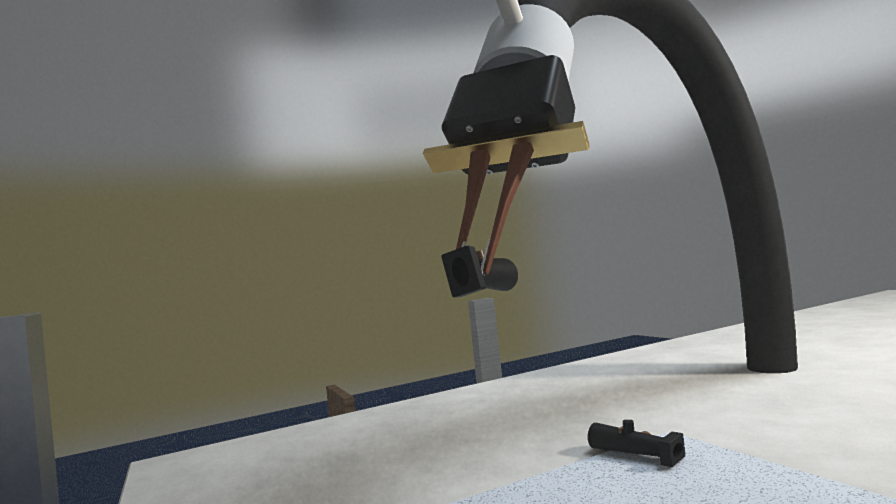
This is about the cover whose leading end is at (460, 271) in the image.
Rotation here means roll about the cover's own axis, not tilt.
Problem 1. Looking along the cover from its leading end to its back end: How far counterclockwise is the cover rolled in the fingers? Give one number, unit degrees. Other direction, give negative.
14.8
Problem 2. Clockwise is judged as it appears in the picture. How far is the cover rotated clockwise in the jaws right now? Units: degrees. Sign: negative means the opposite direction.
-14.8
